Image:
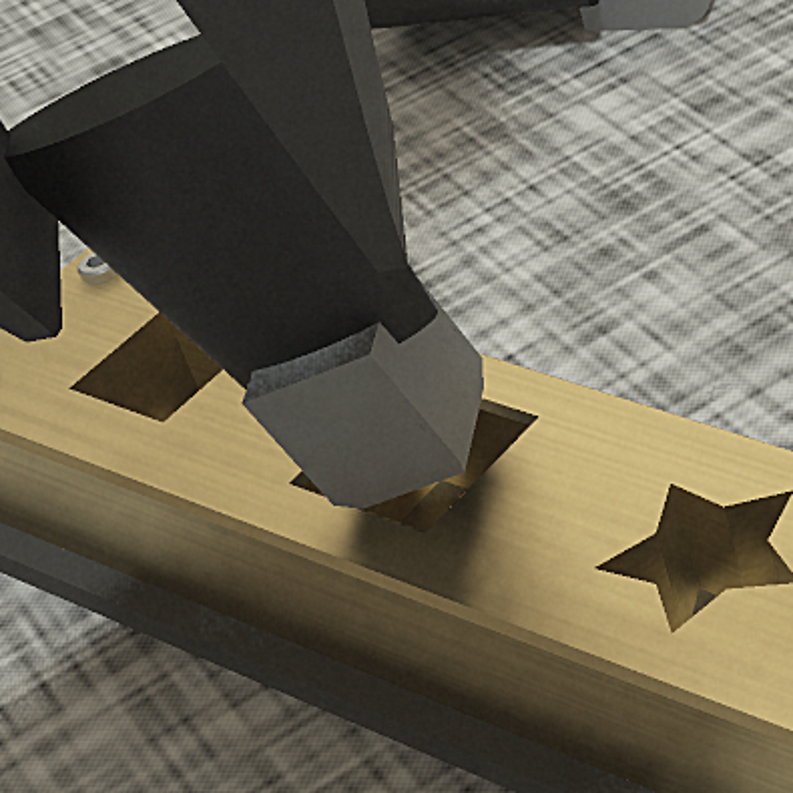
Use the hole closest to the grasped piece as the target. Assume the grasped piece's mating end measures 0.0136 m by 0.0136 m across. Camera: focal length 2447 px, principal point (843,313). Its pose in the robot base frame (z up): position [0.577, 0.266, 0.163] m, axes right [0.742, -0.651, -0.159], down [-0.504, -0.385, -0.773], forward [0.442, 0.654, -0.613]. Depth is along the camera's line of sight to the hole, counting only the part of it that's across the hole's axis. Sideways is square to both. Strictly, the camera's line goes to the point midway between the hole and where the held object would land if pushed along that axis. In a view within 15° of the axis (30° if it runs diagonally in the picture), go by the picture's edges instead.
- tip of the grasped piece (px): (423,448)
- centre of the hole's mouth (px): (414,449)
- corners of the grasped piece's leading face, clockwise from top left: (384,425), (483,388), (464,472), (362,509)
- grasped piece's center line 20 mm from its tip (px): (297,299)
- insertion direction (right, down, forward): [0.16, 0.77, 0.61]
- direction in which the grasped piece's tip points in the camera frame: [0.46, 0.69, 0.57]
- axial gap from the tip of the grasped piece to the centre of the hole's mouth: 2.1 mm
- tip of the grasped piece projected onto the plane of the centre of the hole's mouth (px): (429,464)
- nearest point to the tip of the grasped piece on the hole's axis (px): (408,433)
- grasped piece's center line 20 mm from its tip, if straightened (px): (363,279)
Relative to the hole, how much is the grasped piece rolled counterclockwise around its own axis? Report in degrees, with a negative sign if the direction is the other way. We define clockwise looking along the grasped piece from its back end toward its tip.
29
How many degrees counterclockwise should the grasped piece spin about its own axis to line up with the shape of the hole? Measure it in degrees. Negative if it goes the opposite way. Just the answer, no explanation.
-29
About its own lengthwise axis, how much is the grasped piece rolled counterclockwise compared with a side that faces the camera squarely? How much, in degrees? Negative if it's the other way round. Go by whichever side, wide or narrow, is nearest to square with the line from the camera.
-35
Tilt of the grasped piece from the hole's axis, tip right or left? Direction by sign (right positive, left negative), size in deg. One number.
17
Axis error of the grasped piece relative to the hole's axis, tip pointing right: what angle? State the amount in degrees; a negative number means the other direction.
17
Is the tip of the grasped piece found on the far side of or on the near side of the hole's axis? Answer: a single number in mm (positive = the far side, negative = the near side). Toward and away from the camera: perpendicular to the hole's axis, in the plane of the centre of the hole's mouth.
-2.8
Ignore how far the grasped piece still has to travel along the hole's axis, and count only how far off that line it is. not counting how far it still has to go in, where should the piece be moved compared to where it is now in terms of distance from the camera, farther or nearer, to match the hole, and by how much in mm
farther, 2.8 mm
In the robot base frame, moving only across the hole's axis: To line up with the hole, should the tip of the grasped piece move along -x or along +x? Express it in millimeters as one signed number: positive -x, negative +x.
-0.2
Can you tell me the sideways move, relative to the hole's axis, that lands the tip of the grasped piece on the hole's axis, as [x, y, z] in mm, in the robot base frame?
[0.2, 2.9, 0.0]
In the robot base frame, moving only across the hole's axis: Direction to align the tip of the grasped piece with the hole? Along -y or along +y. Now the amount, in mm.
2.9 mm +y
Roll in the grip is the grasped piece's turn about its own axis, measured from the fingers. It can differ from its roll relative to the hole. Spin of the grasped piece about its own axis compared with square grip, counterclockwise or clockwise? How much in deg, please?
10° clockwise
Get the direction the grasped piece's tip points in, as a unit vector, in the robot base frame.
[0.25, -0.19, -0.95]
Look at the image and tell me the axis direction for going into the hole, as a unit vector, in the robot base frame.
[0.00, 0.00, -1.00]
